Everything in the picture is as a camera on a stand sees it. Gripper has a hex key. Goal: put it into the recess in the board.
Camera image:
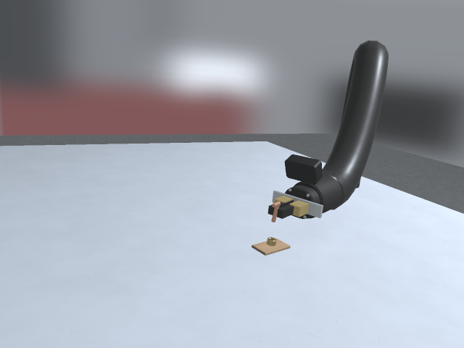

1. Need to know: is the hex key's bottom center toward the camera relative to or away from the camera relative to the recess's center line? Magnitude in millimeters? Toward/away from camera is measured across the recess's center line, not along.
Can't tell exactly from this view: probably between 9.0 mm toward and 7.0 mm away. I'd look again from closer, or from another side.
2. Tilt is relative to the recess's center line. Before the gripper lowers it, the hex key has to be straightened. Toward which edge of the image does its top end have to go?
Left
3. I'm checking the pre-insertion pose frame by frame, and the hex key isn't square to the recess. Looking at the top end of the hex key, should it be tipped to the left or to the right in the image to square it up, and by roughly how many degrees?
To the left, about 7°
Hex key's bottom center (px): (273, 221)
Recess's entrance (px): (271, 238)
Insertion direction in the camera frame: [-0.09, 0.96, 0.26]
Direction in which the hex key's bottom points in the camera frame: [-0.18, 0.91, 0.38]
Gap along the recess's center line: 32.2 mm
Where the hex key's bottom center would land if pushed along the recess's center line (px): (270, 240)
